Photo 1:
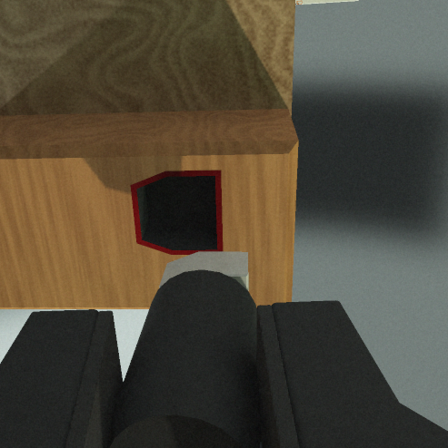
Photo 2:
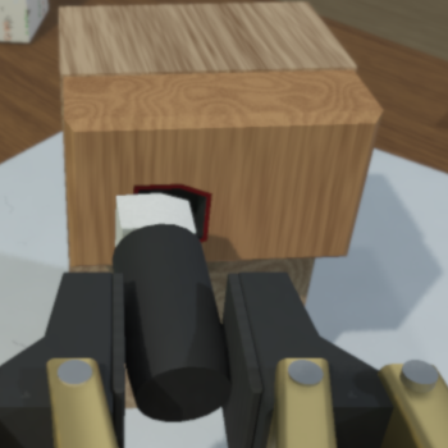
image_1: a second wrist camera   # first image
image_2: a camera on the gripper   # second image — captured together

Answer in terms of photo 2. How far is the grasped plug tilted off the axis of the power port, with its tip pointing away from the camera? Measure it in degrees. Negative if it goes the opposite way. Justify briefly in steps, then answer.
If it were straight, the grasped plug would be seen about 36° from end-on
It's seen about 44° from end-on
Its rear end leans 44 - 36 = 8° away from the camera, so its tip points toward the camera
=> -8
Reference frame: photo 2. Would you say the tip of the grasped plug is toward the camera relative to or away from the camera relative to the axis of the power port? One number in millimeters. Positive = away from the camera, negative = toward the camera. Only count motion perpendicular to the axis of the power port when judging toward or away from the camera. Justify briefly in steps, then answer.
Photo 2: tip at [150, 222], power port at [171, 219]
Photo 1: tip at [208, 290], power port at [177, 214]
Let g be the gap along the axis, d the offset away from photo 2's camera, and s the offset to the right in photo 2
s ≈ -4.2 mm
In photo 2 it looks -0.2 mm out along the axis: 0.59 g + 0.81 d + 0.02 s = -0.2
In photo 1 it looks 11.7 mm out along the axis: 0.47 g - 0.8 d + 0.37 s = 11.7
Solving: g = 12.5 mm, d = -9.2 mm
=> -9.2
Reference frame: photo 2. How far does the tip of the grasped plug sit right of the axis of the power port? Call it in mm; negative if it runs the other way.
-4.2
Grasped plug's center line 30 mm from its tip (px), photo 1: [189, 410]
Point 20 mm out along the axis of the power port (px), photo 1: [165, 275]
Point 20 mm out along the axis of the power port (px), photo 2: [184, 278]
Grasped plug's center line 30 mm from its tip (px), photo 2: [174, 346]
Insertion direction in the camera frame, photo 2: [-0.06, -0.63, 0.78]
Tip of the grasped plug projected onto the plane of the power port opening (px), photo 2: [144, 187]
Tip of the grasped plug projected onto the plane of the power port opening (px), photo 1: [210, 252]
